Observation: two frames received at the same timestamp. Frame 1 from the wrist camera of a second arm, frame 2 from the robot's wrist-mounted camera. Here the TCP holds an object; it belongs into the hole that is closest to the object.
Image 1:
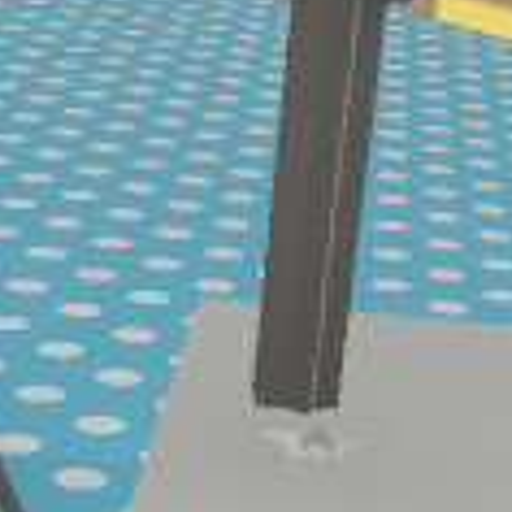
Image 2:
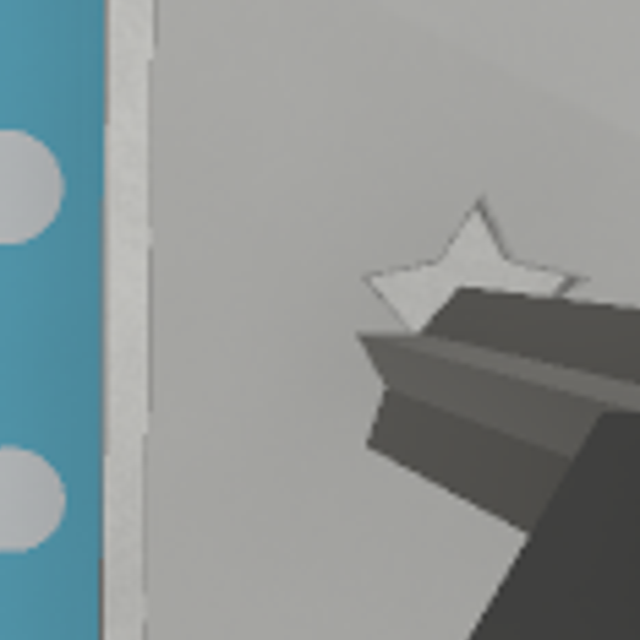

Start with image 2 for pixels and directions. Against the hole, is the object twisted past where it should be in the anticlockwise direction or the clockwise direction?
clockwise

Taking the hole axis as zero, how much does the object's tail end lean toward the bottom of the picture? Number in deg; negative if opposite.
-6

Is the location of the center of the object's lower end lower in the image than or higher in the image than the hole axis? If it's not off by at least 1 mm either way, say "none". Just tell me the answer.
Lower

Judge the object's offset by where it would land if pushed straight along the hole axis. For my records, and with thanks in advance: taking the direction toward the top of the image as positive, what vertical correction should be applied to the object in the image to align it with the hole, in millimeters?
+3 mm

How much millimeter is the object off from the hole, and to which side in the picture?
4 mm to the left
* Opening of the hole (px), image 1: [316, 444]
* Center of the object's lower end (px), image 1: [290, 403]
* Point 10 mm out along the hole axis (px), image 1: [321, 370]
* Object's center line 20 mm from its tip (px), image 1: [308, 244]
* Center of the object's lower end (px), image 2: [437, 381]
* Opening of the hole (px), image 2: [474, 314]
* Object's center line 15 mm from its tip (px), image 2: [508, 404]
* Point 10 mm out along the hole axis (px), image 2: [511, 340]
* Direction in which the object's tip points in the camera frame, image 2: [-0.10, -0.17, 0.98]
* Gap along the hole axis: 6 mm
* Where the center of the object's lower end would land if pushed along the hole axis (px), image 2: [418, 362]
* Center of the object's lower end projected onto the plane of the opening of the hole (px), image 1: [288, 450]

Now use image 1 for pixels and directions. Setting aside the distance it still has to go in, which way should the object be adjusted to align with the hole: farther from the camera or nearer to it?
Farther

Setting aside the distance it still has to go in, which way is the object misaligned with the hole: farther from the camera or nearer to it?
Nearer
